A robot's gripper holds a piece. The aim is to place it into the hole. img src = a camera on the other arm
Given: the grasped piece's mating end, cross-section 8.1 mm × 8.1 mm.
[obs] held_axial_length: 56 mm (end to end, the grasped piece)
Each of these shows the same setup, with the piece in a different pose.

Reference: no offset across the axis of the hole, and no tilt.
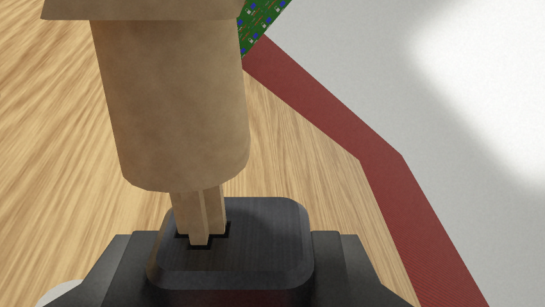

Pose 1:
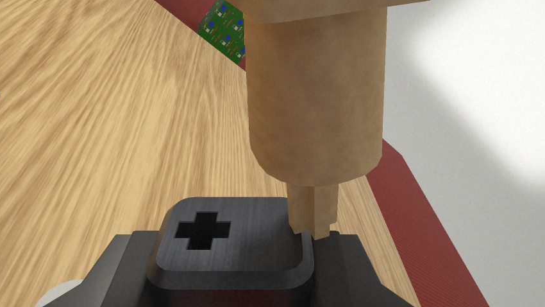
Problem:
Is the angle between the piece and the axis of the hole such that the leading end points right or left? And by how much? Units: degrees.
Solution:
right, 4.0°
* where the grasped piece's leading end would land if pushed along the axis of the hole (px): [312, 225]
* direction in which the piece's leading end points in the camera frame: [0.07, 0.82, 0.57]
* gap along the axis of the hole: 0.04 cm
